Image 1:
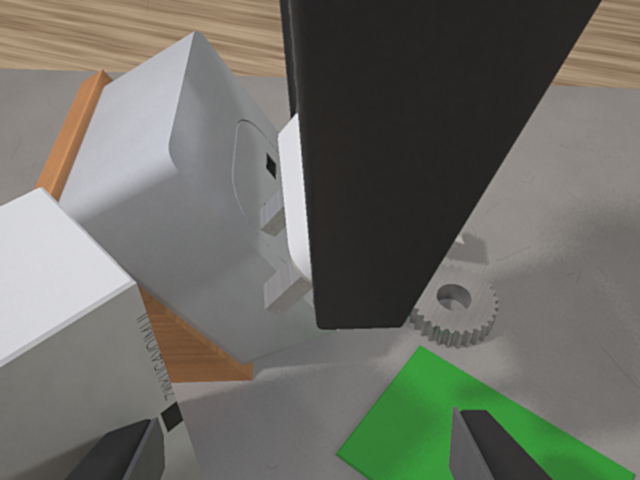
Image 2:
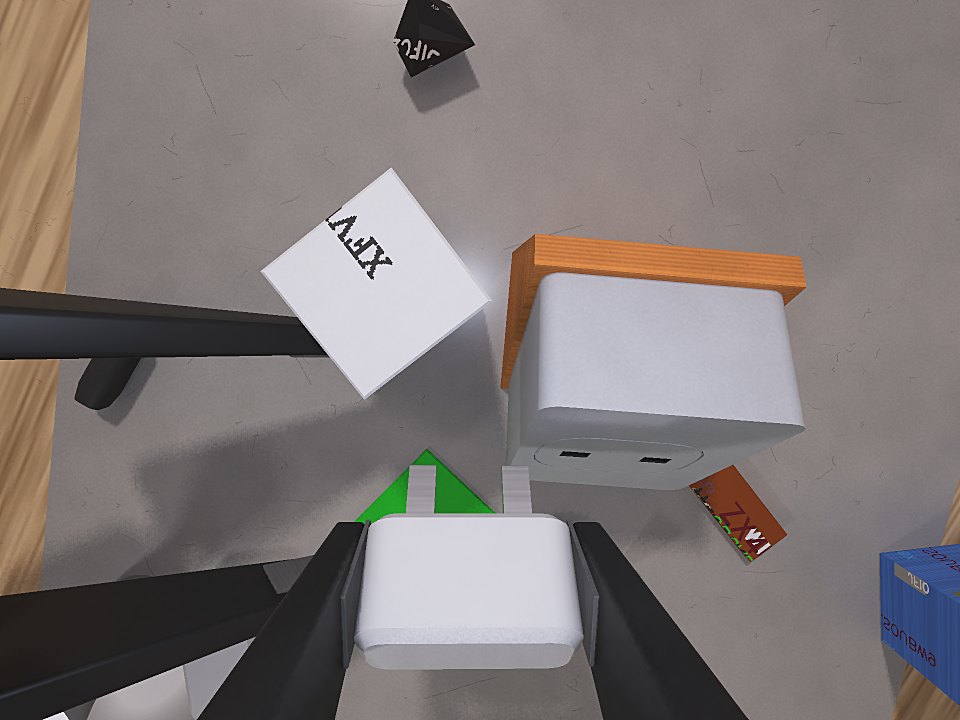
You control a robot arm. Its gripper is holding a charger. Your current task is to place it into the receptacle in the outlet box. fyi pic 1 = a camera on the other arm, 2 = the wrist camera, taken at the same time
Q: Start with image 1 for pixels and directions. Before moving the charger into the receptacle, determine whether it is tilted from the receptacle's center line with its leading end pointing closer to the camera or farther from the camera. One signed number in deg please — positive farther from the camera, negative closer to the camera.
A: 11
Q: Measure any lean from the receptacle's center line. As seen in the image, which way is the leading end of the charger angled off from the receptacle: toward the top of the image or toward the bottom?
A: bottom
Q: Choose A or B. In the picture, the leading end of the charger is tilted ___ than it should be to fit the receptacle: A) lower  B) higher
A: A
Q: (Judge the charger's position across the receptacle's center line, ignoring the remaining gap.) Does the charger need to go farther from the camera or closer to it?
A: Farther from the camera, by 38.9 mm.
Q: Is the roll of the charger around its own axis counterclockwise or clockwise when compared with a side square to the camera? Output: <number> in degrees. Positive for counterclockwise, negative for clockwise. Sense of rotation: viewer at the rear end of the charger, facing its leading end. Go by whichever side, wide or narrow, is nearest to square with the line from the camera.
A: 34
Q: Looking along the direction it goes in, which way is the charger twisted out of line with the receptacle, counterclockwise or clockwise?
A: It's twisted 2° counterclockwise out of line.
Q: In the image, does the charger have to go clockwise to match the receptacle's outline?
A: Yes.
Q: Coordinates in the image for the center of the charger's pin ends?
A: (268, 260)
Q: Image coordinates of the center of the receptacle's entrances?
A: (270, 191)
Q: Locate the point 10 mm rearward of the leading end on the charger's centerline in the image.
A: (296, 232)
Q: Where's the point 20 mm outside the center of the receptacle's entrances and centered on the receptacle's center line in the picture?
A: (333, 161)
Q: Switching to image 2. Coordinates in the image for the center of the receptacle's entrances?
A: (615, 457)
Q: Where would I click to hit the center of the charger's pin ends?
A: (469, 468)
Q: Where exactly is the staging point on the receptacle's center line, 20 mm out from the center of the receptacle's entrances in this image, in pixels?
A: (617, 533)
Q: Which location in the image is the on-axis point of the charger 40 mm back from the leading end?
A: (469, 644)
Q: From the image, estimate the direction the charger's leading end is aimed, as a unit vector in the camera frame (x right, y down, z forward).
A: [-0.01, -0.72, 0.70]
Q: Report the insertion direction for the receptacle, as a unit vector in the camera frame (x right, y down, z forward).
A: [0.06, -0.92, 0.39]
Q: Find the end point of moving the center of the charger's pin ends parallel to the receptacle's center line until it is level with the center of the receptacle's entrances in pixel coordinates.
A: (471, 433)
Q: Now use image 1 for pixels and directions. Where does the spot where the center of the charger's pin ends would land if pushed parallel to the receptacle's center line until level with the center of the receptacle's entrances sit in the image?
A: (234, 275)
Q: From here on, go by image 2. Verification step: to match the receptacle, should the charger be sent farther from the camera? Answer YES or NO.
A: YES
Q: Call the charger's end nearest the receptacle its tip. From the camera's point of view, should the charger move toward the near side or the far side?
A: Toward the far side.
